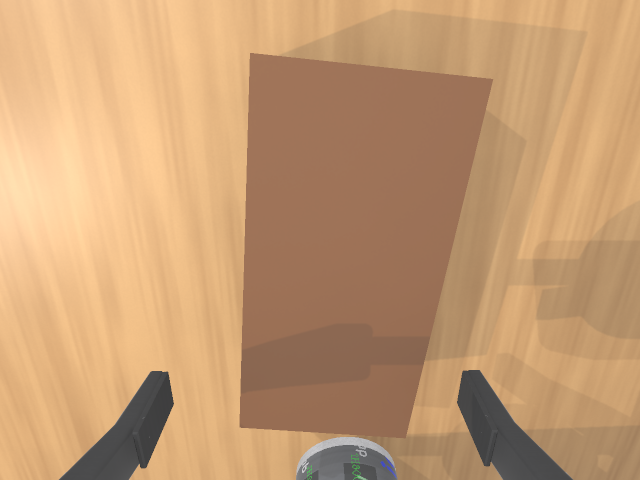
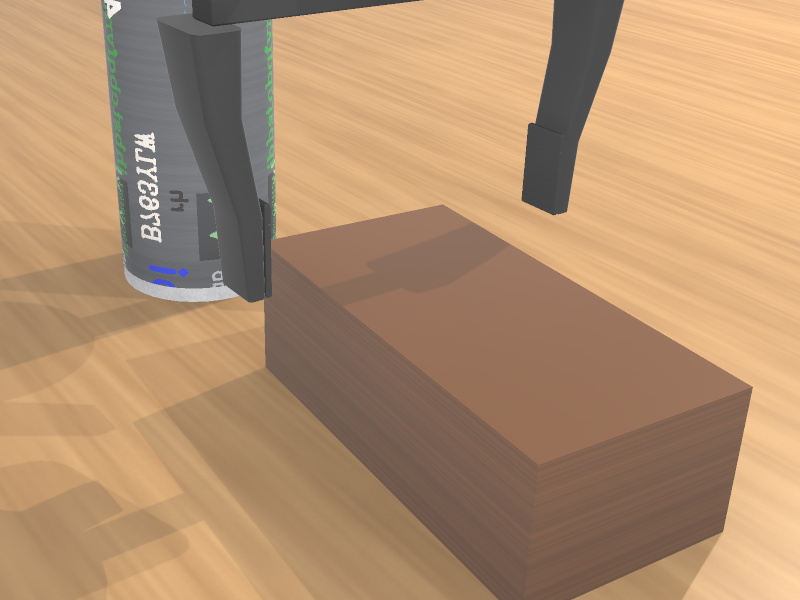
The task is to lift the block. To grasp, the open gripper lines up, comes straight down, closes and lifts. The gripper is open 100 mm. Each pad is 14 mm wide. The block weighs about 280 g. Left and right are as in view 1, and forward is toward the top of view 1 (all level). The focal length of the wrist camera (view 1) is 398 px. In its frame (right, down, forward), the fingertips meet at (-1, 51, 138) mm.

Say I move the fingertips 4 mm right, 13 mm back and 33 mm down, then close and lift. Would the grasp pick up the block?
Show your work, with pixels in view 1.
Open fingertips: (210, 355) and (439, 355)
Their height above the table: 9 mm
Way in: clear.
The fingers overlap it by 32 mm from their tips.
Width at the pads: 62 mm
Once gripped, the pads press on it head-on.
Weight: about 280 g
Center of mass: (339, 256), 54 mm horizontally from the middle of where it's gripped
The pads can hold that.
Answer: Yes.
